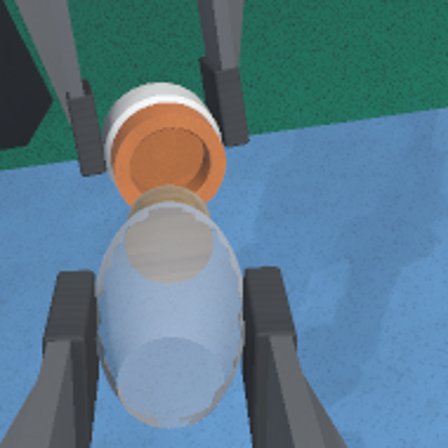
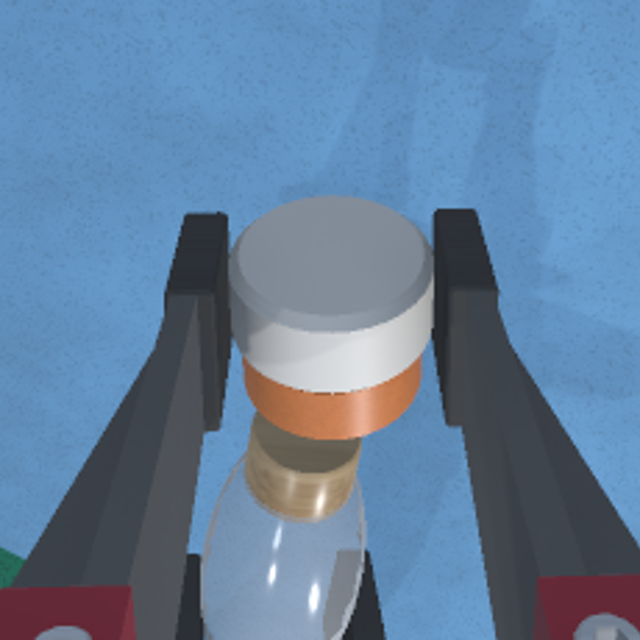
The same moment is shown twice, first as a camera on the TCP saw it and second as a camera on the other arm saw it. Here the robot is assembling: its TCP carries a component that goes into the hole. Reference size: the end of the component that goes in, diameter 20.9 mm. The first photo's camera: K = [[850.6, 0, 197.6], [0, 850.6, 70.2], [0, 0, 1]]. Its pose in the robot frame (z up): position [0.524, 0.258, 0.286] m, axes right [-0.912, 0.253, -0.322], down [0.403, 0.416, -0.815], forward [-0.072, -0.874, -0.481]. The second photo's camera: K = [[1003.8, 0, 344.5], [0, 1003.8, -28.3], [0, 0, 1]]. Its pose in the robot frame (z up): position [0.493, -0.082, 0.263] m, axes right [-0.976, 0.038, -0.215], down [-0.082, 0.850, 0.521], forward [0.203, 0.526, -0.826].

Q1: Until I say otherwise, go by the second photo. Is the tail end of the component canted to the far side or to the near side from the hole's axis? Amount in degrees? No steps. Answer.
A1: 1 degree to the near side
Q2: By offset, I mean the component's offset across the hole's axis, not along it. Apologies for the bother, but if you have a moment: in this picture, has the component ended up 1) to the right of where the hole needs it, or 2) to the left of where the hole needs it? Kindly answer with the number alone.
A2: 2
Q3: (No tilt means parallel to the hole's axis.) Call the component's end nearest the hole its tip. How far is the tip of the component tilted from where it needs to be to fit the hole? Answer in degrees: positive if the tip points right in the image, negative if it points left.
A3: +9°
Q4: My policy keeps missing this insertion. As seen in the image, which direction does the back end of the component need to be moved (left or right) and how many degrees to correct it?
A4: Right, 9 degrees
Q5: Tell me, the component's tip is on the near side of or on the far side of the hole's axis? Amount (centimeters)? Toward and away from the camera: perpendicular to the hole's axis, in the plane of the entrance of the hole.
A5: 0.56 cm to the far side
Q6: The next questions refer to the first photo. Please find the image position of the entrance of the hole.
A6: [170, 167]
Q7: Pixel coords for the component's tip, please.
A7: [169, 221]
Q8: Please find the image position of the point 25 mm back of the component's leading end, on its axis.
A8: [169, 274]
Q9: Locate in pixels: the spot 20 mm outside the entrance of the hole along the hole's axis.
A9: [184, 198]
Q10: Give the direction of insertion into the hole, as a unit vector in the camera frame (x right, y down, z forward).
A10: [-0.20, -0.28, 0.94]
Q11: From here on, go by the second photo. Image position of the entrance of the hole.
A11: [332, 367]
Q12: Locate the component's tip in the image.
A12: [307, 428]
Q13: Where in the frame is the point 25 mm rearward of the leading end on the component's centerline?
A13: [289, 525]
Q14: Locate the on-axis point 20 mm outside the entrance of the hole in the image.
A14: [333, 453]
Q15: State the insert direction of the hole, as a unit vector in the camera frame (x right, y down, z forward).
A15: [0.00, -0.92, -0.39]
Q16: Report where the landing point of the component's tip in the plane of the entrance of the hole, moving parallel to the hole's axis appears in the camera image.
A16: [305, 344]
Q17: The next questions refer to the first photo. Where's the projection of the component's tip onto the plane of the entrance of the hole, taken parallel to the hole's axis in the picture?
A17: [156, 189]
